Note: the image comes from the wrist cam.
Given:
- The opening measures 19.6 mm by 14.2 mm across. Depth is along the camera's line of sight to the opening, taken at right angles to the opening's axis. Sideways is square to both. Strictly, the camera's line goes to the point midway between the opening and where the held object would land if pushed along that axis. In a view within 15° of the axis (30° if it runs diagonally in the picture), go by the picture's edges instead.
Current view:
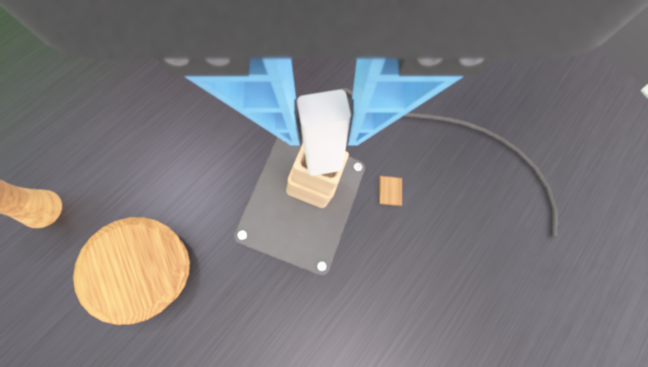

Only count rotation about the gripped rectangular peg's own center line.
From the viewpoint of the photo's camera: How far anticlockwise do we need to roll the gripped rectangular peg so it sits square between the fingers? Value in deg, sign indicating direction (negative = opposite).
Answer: -10

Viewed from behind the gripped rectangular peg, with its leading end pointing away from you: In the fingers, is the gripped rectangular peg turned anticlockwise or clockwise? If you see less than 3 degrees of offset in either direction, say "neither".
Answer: Anticlockwise
